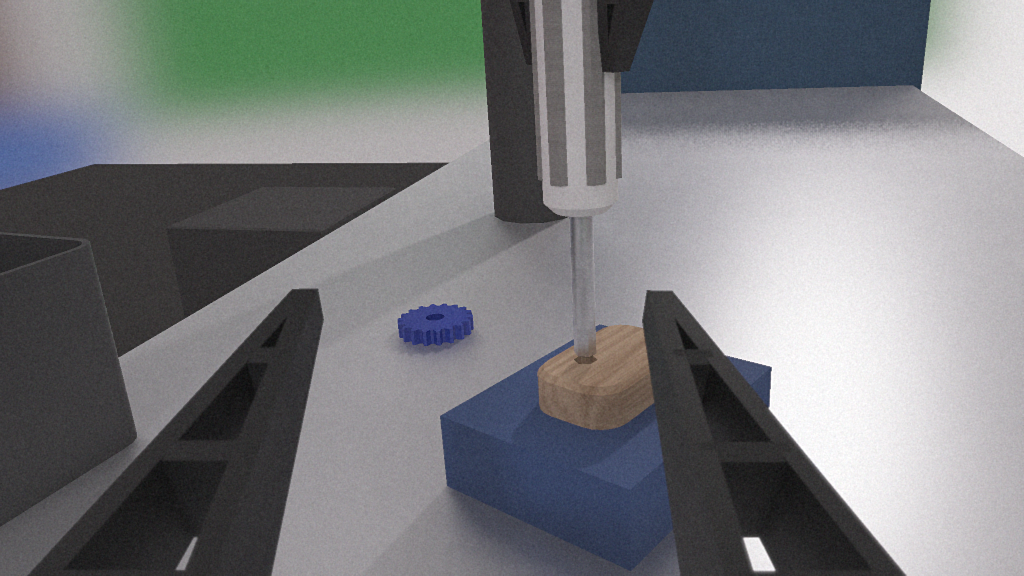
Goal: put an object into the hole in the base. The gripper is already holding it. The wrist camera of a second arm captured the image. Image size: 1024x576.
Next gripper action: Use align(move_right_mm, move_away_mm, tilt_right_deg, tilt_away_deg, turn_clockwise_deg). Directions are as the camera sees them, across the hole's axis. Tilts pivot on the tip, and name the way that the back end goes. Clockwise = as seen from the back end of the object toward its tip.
align(0.1, 0.1, 0, 0, -6)
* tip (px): (585, 353)
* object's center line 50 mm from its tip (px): (580, 204)
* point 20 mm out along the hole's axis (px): (583, 302)
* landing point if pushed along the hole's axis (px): (585, 359)
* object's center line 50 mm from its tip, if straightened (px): (580, 204)
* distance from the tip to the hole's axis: 0 mm
